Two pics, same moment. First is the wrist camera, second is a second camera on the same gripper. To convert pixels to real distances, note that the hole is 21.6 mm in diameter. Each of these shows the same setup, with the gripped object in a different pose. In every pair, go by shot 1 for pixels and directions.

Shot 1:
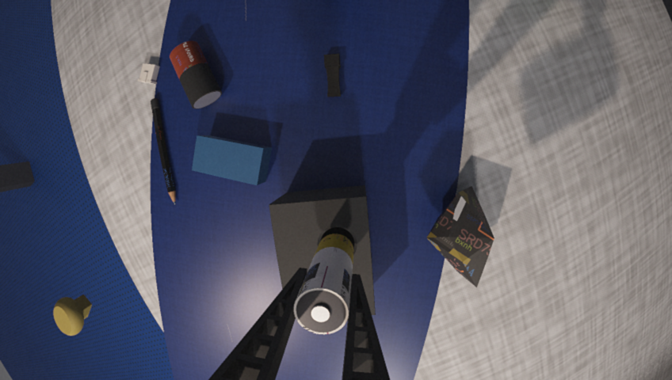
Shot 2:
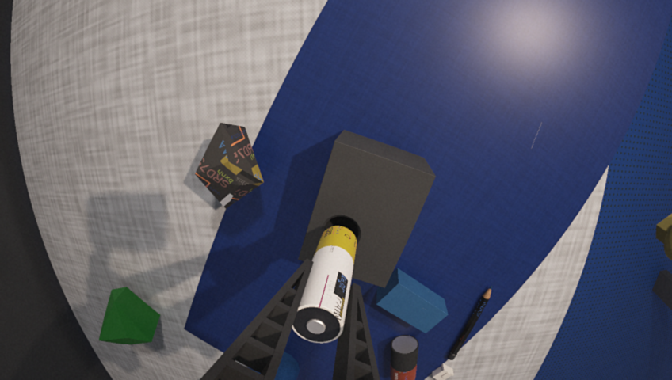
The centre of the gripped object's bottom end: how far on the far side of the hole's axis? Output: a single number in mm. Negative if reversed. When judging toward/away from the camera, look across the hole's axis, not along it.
0.0

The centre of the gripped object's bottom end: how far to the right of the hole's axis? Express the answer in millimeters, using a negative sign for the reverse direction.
0.0

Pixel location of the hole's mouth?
(337, 244)

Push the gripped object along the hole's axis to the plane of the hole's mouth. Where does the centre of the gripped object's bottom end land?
(337, 244)

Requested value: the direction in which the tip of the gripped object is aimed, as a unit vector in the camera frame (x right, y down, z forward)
[0.08, -0.15, 0.99]

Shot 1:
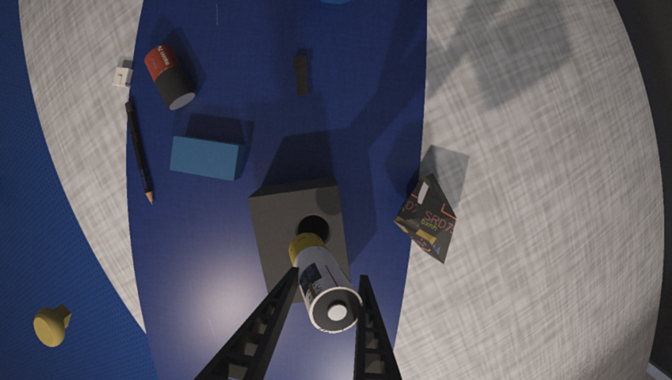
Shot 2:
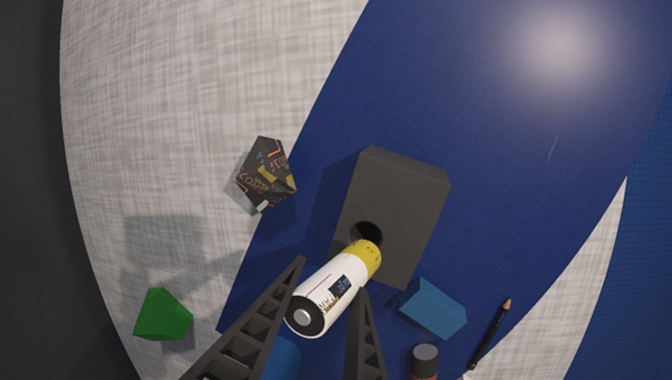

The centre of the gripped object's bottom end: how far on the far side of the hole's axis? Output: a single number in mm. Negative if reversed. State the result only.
2.9

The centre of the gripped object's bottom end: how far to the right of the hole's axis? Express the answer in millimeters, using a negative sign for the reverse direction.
-3.4

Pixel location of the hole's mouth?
(313, 231)

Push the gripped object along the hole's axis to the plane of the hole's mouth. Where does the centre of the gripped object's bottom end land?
(308, 235)

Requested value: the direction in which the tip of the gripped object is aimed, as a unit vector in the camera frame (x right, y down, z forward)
[-0.25, -0.16, 0.96]

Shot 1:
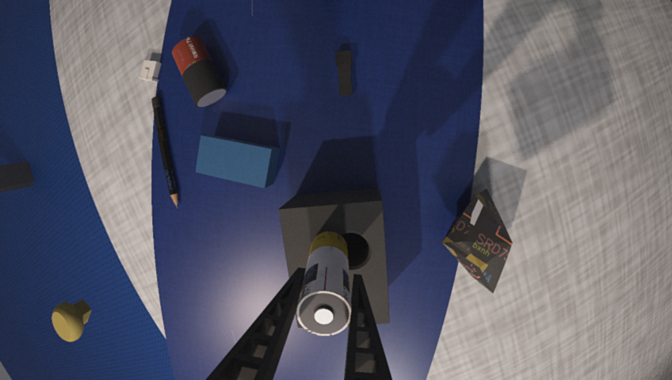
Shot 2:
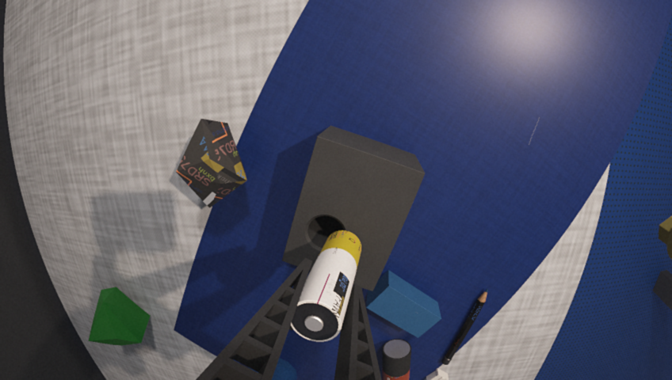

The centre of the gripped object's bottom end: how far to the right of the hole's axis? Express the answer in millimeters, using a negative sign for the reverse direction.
-12.8

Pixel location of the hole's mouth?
(351, 250)

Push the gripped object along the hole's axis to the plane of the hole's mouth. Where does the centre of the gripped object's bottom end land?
(329, 247)

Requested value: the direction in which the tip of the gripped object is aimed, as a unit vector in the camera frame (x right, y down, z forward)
[0.01, -0.18, 0.98]
